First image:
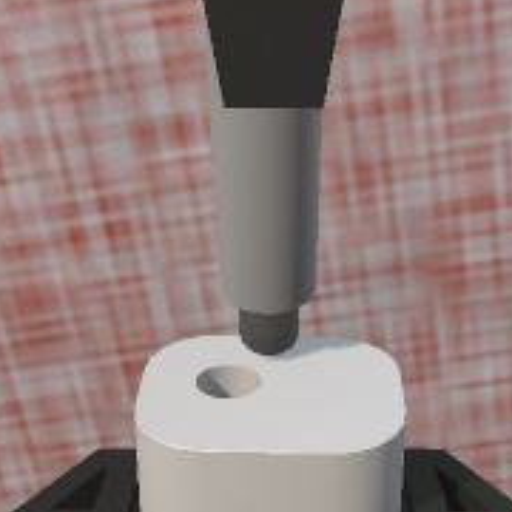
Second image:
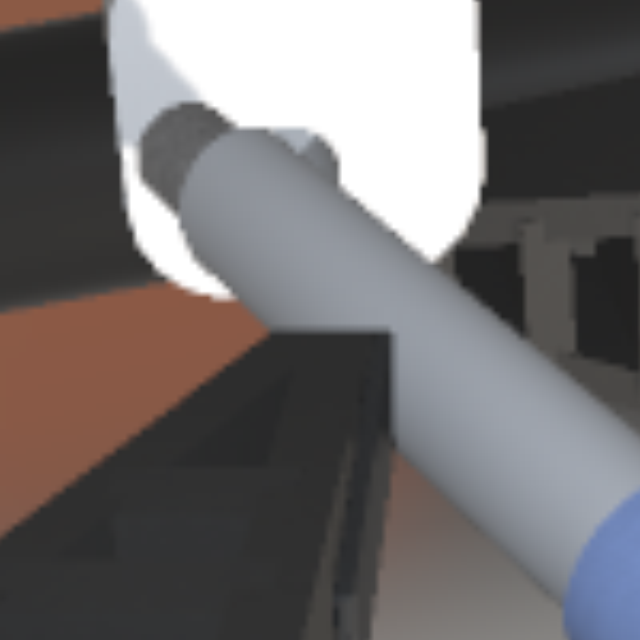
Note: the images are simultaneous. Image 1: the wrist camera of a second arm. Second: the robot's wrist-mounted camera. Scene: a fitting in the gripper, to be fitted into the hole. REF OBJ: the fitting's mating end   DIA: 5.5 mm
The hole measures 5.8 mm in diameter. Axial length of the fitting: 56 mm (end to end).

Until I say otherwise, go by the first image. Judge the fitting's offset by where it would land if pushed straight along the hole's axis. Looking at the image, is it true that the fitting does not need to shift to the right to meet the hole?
Yes

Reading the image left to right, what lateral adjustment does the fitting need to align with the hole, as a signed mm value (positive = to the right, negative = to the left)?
-3.7 mm

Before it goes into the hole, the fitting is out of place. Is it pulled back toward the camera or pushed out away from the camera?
Pushed out

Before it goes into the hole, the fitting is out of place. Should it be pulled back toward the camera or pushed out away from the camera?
Pulled back

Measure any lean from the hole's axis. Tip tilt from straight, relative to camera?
22° away from the camera.

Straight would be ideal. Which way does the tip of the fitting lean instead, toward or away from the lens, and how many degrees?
Away from the lens, 22°
